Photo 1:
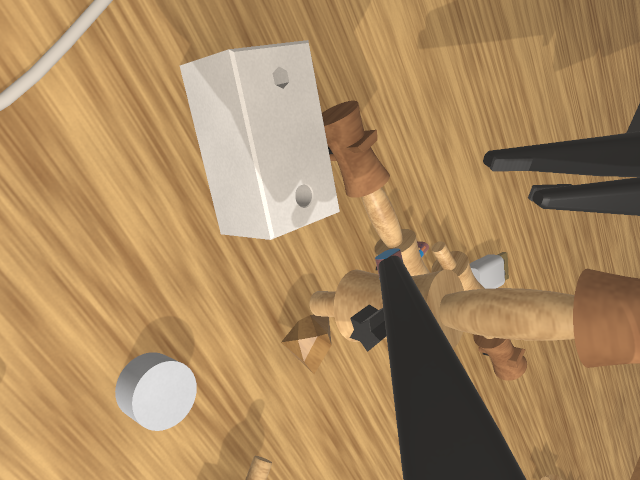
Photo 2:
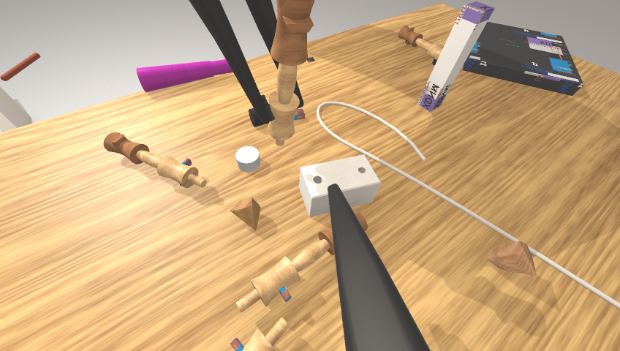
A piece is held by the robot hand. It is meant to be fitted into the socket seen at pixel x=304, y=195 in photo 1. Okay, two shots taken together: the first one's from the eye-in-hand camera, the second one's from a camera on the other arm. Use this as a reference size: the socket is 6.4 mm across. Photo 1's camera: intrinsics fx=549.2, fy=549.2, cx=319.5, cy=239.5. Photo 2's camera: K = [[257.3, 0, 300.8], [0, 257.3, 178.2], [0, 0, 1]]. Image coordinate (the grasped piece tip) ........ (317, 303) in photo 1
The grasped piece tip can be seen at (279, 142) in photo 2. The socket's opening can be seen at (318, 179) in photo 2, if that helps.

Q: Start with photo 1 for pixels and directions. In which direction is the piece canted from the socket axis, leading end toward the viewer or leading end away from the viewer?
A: Toward

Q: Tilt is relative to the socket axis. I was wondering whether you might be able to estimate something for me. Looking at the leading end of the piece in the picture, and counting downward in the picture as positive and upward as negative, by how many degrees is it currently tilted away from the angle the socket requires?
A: +7°

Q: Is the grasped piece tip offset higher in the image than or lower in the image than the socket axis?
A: Lower

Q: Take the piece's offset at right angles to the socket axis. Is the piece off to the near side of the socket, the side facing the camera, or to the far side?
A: near

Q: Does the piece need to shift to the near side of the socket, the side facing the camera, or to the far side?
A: far
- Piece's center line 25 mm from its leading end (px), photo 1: (402, 307)
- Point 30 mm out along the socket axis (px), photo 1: (382, 196)
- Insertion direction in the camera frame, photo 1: [-0.68, -0.07, 0.73]
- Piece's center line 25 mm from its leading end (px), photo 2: (282, 115)
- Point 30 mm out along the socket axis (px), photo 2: (322, 149)
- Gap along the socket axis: 21 mm
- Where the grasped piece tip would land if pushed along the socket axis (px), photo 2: (280, 163)
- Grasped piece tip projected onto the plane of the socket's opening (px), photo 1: (265, 291)

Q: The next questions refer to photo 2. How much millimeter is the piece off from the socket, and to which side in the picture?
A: 27 mm to the left

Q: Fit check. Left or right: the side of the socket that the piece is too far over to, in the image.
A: Left
